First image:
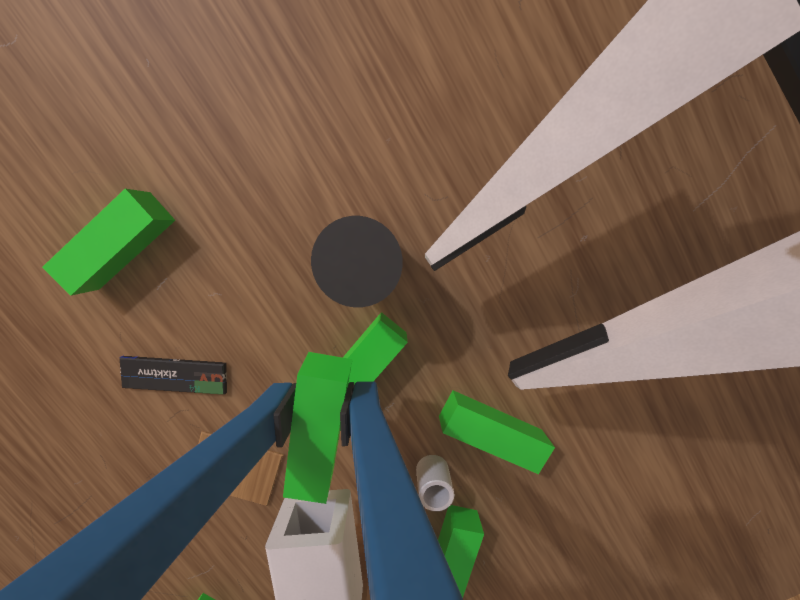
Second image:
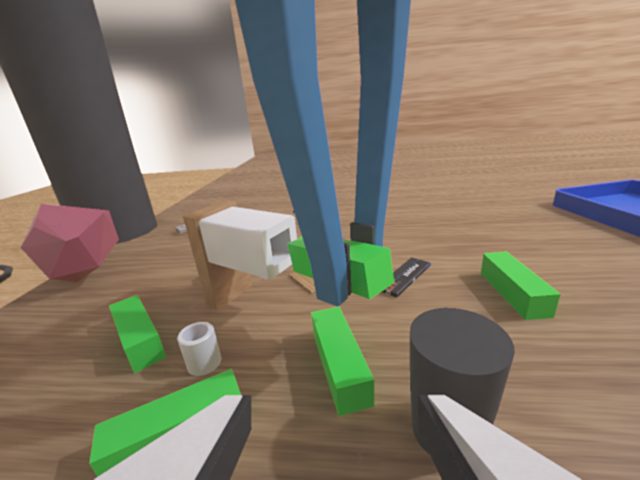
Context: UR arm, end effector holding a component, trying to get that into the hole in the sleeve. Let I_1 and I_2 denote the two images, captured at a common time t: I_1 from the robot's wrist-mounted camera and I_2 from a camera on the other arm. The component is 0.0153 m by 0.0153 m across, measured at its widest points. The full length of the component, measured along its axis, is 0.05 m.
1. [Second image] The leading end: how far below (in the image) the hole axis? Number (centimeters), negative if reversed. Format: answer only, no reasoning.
0.0
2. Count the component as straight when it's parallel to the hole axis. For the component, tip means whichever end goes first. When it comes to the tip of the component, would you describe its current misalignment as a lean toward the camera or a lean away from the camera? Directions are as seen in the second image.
Away
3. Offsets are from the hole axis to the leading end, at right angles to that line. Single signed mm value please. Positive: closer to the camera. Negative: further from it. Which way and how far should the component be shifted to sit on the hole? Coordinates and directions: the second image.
-1
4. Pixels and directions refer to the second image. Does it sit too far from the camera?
No.
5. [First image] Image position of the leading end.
(309, 483)
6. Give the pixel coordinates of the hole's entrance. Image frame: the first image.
(311, 516)
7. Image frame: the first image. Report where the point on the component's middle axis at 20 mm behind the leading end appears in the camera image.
(315, 439)
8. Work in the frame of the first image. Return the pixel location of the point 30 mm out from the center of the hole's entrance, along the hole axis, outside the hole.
(300, 445)
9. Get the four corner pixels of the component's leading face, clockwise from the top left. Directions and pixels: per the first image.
(294, 464), (333, 470), (326, 504), (282, 497)
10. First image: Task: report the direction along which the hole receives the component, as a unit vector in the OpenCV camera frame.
[0.09, 0.97, 0.20]
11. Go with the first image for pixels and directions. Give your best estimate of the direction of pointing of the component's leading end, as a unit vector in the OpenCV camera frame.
[-0.19, 0.93, 0.33]
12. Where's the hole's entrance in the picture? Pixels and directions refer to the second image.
(281, 247)
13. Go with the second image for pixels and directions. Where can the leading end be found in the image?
(302, 252)
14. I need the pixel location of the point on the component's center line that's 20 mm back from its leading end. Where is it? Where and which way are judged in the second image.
(328, 259)
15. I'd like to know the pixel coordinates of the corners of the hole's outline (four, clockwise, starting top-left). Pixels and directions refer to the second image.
(269, 238), (289, 227), (292, 254), (274, 267)
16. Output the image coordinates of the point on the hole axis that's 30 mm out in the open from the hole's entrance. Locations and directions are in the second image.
(330, 257)
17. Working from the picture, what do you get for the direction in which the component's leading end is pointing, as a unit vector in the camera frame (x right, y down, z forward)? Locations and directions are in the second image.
[-0.65, -0.14, 0.75]
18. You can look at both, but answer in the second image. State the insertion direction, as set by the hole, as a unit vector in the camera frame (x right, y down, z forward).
[-0.84, -0.16, 0.51]
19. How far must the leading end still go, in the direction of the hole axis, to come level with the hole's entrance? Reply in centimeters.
1.5 cm
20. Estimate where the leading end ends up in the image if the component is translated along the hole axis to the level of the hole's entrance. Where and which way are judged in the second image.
(280, 247)
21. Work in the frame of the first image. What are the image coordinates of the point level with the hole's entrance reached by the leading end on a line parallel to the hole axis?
(314, 517)
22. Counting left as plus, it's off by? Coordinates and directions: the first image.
-1 mm
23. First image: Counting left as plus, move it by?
1 mm
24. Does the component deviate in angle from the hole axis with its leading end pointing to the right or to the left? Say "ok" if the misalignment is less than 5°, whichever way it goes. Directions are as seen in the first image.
Left
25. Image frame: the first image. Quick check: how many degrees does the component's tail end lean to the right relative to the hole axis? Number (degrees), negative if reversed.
13
